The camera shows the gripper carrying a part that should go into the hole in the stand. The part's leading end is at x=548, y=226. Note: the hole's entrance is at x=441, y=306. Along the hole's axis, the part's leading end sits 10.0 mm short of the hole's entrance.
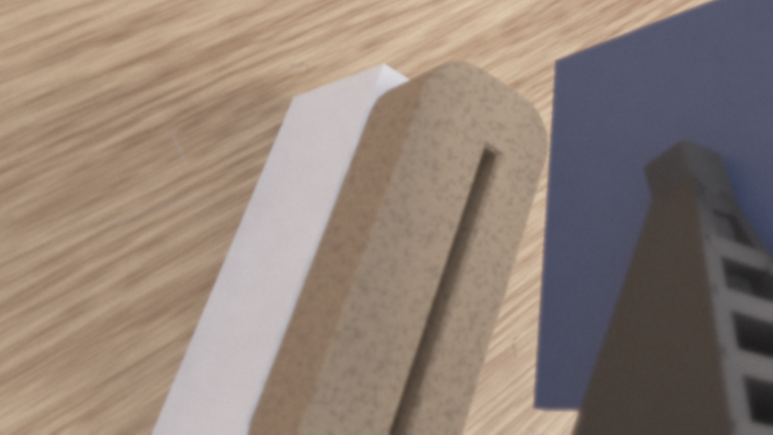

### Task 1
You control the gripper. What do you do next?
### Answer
Swing the part's rear end 7.2 degrees toward the camera, pivoting on its leading end. Turn it 12.2 degrees clockwise, as seen from its rear end. Move the part 10 mm down in the image and 15 mm toward the camera. Then guide it straight in.
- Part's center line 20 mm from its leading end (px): x=660, y=204
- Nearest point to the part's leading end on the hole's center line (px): x=480, y=303
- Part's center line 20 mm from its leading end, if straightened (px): x=648, y=208
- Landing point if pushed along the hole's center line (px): x=507, y=233
